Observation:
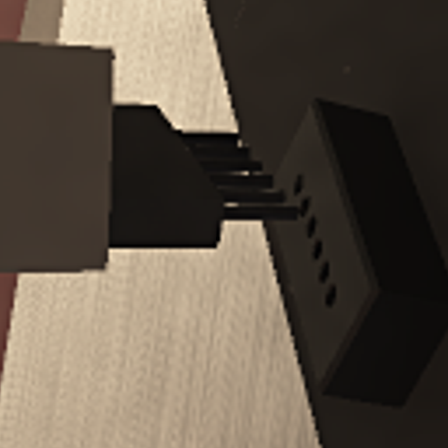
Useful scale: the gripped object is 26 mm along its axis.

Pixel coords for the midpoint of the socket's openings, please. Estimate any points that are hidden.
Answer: (314, 237)
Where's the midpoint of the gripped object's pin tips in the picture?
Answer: (265, 174)
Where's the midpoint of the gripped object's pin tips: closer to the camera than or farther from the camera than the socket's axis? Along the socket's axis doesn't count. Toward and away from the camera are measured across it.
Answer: closer
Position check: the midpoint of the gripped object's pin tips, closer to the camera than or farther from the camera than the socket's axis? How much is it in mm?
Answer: closer, 1 mm
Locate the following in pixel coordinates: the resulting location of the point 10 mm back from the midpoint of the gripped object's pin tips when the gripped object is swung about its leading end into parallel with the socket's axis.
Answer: (131, 144)
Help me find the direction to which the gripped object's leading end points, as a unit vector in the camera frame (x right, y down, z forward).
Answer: [0.89, 0.04, 0.45]
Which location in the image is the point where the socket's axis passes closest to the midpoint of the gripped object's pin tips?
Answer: (246, 223)
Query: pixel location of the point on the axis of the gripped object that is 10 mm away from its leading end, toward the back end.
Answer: (128, 171)
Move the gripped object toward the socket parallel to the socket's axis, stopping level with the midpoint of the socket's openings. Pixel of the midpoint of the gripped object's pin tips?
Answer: (333, 189)
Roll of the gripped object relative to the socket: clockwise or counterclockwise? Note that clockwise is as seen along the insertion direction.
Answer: counterclockwise
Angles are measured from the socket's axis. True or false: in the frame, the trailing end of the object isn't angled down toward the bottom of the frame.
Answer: False
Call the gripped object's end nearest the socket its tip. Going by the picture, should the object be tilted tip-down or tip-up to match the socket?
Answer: tip-down
